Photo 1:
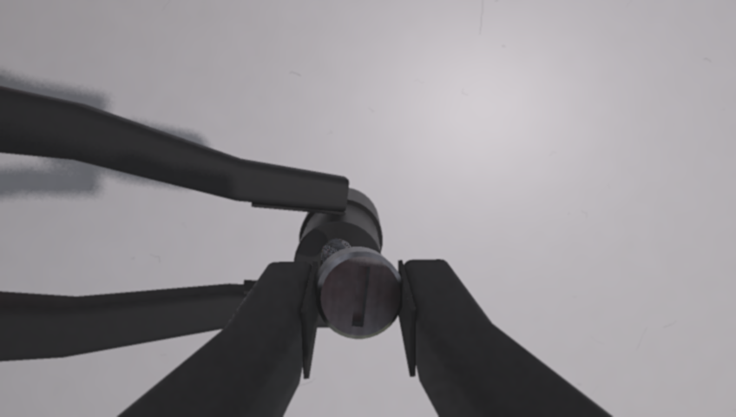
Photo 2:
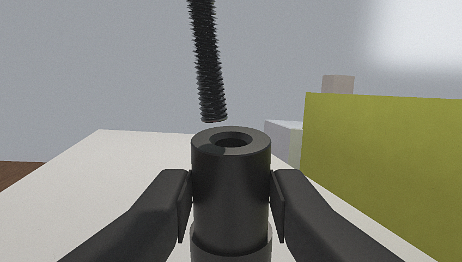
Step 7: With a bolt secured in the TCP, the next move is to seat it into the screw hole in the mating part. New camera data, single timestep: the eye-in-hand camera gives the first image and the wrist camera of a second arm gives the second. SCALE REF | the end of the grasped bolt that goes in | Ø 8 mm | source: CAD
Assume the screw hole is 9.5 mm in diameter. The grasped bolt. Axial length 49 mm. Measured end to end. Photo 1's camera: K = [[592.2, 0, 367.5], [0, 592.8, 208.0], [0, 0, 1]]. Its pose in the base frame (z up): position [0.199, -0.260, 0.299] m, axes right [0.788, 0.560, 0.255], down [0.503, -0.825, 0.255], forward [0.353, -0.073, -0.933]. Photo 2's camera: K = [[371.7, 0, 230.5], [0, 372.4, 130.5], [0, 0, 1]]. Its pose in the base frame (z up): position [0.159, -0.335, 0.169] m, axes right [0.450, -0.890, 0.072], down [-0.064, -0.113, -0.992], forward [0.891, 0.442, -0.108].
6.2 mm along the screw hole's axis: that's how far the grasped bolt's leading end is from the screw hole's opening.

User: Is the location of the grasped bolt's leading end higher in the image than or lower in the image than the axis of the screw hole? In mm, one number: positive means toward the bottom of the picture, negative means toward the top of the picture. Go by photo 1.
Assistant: -5
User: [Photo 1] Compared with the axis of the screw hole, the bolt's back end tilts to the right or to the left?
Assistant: right
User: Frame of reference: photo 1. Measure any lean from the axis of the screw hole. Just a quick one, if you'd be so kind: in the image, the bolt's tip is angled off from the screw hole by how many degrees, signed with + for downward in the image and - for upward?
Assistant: +5°
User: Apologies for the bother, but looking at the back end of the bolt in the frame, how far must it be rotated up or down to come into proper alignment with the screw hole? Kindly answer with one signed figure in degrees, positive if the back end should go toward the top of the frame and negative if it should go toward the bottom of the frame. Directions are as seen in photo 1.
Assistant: -5°
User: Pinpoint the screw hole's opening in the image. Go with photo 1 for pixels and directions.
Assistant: (338, 265)
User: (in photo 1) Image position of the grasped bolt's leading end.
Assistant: (336, 253)
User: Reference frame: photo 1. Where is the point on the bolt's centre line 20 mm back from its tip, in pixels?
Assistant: (344, 267)
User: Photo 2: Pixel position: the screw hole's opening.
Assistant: (230, 139)
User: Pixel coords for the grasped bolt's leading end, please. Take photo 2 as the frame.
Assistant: (214, 119)
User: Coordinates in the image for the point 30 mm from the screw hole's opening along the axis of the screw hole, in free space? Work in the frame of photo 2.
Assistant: (230, 32)
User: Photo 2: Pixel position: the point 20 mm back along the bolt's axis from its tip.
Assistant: (206, 47)
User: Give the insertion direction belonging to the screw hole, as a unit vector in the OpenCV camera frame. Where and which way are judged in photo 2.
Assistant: [0.00, 0.94, 0.35]
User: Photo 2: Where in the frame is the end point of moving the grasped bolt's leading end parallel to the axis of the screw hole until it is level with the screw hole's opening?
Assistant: (215, 140)
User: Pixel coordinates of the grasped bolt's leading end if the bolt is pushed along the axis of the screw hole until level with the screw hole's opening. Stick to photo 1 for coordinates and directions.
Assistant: (337, 248)
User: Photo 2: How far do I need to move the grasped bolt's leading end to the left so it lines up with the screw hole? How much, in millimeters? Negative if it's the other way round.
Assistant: -5
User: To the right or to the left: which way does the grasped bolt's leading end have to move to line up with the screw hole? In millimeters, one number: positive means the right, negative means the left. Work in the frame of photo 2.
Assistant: 5
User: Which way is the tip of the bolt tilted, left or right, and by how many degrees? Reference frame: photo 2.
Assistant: Right, 6 degrees
